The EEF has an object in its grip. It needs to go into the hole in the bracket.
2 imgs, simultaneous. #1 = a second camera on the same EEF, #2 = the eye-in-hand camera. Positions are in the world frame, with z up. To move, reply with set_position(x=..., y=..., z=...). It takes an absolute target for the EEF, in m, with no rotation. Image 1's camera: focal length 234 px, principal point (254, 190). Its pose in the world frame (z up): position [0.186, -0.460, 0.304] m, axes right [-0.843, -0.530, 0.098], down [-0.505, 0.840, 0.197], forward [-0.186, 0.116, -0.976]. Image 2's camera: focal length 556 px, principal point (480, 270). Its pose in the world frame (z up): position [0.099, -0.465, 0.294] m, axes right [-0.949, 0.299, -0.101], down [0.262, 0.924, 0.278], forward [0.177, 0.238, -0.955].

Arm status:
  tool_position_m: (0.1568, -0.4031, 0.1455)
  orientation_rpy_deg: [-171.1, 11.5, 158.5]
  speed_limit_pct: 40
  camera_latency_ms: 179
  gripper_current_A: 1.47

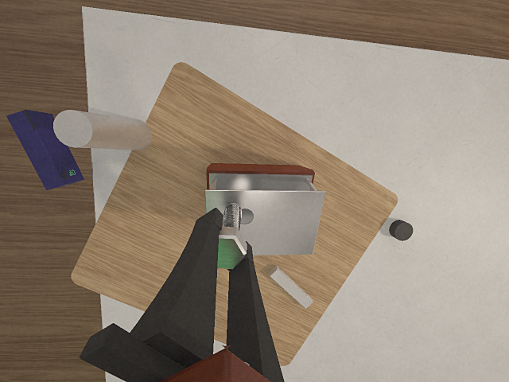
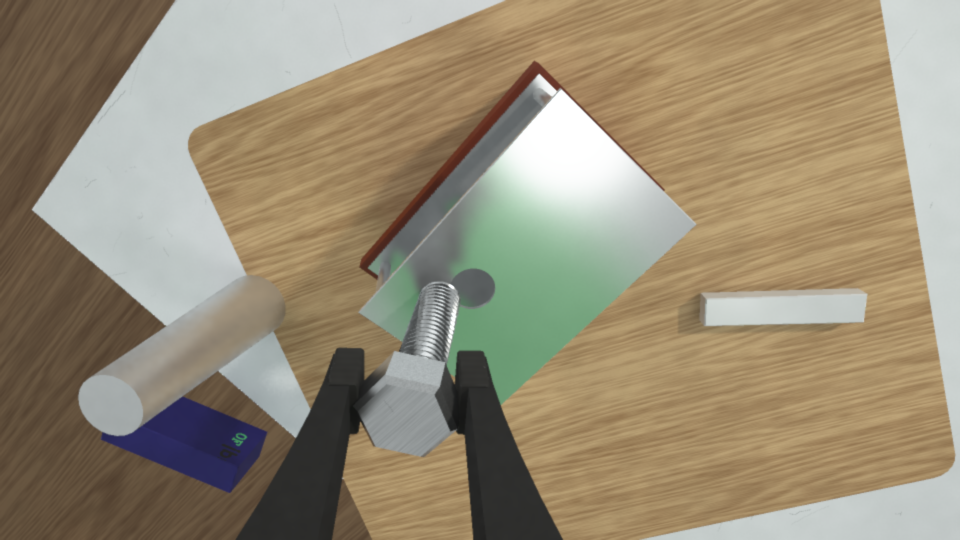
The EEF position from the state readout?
(0.1568, -0.4031, 0.1455)

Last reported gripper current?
1.47 A

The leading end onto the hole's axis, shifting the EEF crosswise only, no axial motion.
set_position(x=0.1443, y=-0.4024, z=0.1437)

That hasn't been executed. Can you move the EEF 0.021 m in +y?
set_position(x=0.1568, y=-0.3821, z=0.1455)
